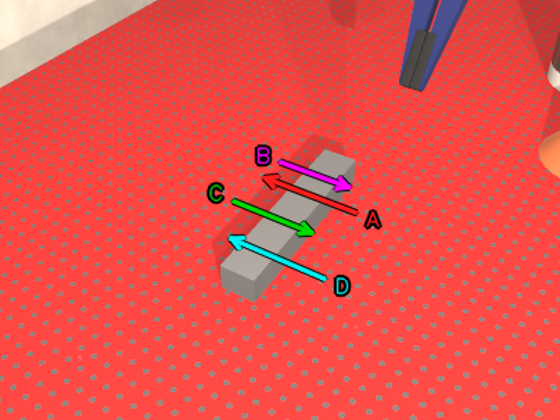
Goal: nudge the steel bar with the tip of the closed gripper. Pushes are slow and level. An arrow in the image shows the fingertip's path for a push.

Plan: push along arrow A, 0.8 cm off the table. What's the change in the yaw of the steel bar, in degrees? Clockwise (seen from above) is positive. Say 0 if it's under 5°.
-45
